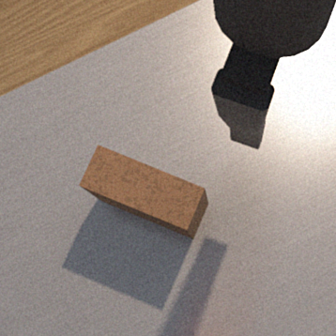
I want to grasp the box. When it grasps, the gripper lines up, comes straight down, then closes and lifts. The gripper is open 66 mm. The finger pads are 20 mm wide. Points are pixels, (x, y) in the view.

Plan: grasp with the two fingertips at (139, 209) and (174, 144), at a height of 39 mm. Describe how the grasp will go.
A finger hits the box on the way in.
